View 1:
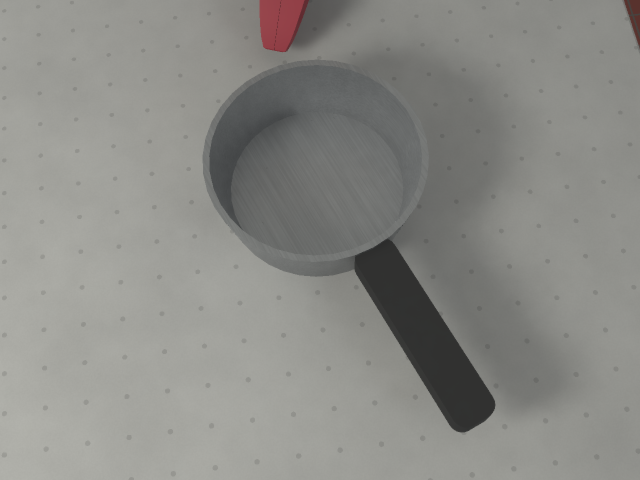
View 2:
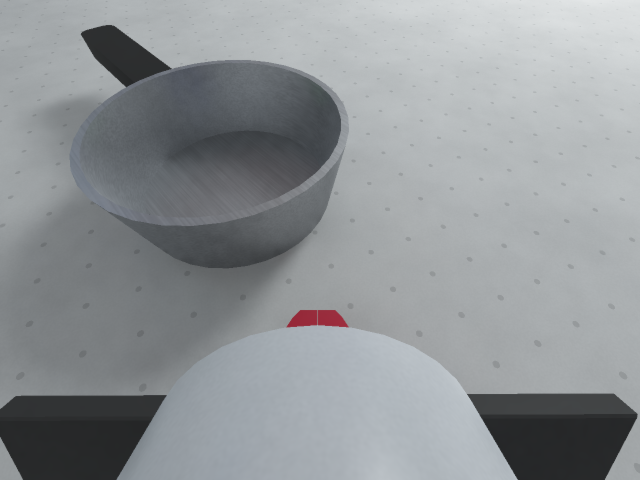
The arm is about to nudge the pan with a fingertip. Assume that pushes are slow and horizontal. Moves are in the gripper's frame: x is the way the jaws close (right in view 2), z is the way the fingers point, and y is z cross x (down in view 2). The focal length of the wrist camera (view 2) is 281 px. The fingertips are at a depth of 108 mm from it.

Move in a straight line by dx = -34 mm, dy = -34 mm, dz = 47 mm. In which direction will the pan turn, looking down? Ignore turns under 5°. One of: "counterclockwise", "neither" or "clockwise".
neither

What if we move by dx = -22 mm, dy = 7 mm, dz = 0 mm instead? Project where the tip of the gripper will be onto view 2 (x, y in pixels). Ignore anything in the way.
(261, 331)

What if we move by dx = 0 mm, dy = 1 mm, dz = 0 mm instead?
(317, 317)
